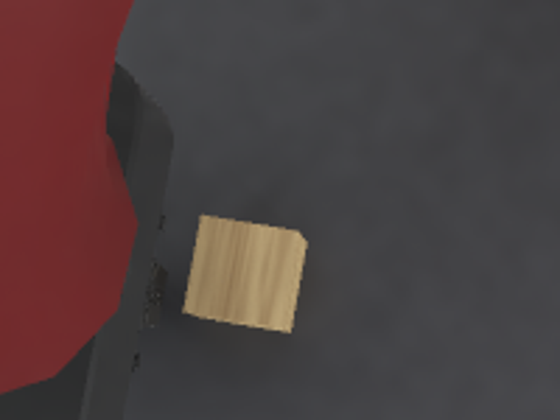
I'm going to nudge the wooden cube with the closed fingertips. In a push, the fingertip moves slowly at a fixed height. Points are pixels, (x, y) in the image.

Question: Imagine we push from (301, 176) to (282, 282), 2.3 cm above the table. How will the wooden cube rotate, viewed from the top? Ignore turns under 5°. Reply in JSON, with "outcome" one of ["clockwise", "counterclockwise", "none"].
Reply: {"outcome": "clockwise"}
